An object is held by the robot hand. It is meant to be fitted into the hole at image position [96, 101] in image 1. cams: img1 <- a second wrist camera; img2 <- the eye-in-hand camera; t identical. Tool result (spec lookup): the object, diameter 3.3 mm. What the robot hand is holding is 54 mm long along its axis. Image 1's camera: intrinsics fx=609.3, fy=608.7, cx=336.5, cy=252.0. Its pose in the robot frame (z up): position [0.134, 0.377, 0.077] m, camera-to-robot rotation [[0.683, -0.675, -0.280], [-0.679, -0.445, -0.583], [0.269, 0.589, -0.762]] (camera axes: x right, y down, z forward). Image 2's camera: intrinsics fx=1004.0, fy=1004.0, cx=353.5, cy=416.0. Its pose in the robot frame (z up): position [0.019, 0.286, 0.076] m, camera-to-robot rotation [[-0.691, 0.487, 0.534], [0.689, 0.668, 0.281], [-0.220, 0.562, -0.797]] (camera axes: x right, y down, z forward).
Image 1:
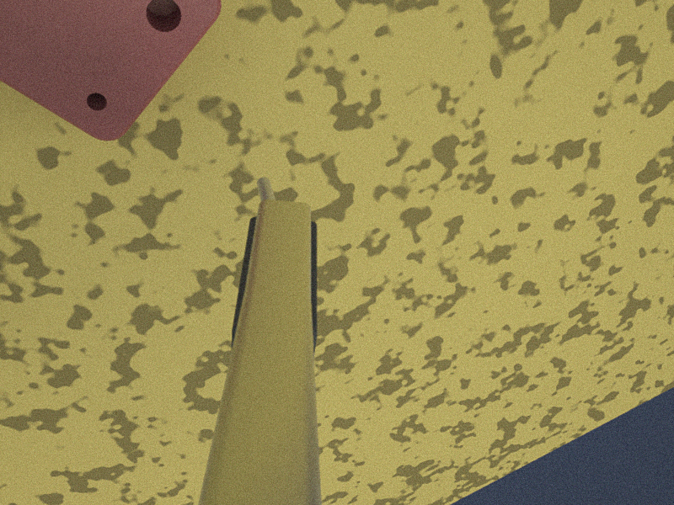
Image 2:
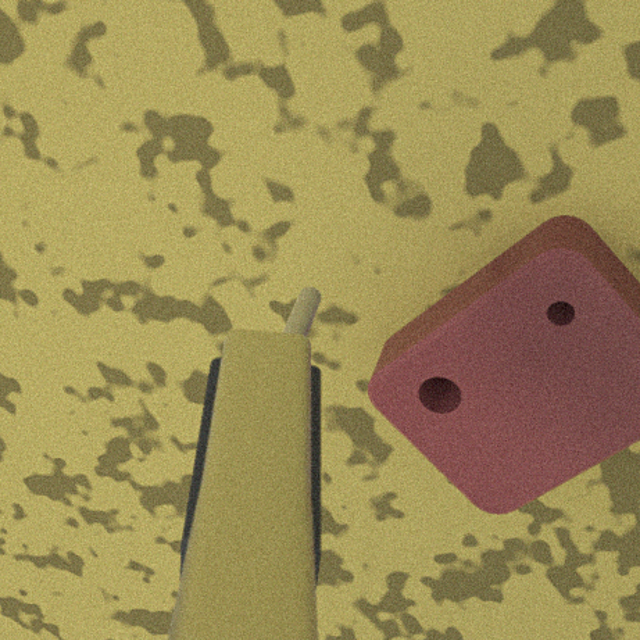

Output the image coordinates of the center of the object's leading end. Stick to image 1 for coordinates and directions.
(263, 182)
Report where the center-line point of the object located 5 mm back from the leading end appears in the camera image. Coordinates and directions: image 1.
(266, 192)
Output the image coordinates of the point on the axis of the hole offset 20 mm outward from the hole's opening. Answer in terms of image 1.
(93, 137)
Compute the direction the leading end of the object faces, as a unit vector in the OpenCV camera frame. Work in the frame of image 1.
[-0.22, -0.58, 0.79]
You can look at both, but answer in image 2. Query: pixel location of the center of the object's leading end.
(310, 295)
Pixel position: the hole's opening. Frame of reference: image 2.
(560, 313)
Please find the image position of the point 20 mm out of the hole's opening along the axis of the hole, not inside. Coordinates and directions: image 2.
(553, 377)
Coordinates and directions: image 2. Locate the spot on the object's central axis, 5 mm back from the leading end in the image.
(303, 312)
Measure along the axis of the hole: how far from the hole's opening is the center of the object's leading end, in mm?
27 mm
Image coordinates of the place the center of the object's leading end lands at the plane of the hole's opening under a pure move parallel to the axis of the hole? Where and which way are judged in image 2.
(351, 220)
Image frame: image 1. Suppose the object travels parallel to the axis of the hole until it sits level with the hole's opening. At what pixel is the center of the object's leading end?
(246, 133)
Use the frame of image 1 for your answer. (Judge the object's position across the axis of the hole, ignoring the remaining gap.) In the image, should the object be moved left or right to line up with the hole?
Left
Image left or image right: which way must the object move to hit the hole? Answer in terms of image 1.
Image left
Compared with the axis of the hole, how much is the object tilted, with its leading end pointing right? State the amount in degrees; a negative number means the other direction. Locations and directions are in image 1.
3
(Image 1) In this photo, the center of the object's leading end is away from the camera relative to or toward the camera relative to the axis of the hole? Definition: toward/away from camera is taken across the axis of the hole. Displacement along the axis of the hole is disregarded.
Away
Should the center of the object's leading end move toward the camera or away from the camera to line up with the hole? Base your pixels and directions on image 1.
Toward
